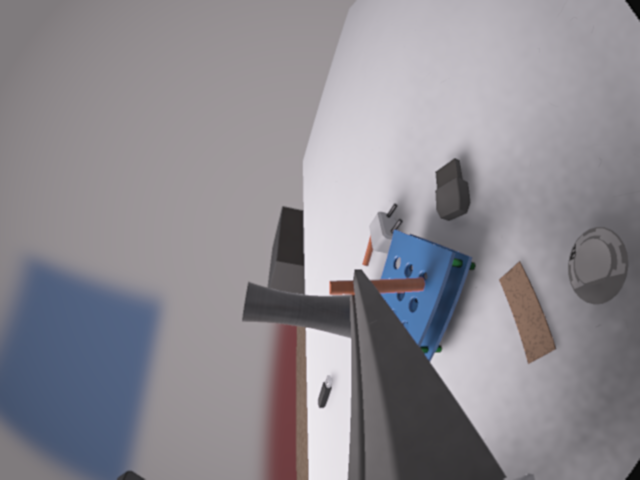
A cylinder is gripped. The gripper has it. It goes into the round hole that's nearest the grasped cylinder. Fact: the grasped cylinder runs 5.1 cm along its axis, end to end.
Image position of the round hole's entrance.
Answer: (422, 278)
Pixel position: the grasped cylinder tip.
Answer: (421, 284)
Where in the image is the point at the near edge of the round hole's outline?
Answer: (426, 279)
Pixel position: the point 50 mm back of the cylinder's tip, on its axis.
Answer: (331, 287)
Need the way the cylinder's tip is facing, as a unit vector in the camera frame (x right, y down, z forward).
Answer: [1.00, 0.00, 0.00]
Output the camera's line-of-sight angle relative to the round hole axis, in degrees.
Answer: 52.0°
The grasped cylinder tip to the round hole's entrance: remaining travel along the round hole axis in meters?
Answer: 0.0022 m
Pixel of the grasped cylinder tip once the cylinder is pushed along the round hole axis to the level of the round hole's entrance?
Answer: (424, 284)
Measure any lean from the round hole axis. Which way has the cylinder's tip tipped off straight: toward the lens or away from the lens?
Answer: Toward the lens, by 10.7°.
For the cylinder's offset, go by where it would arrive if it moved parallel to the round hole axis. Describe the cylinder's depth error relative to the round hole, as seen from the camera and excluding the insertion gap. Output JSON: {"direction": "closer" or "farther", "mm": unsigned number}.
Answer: {"direction": "closer", "mm": 3.3}
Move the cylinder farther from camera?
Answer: Yes
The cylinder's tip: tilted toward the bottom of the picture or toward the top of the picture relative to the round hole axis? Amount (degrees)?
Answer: up, 9.9°
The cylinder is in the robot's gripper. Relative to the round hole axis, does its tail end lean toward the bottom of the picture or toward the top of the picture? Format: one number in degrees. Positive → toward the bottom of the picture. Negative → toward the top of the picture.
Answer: 9.9
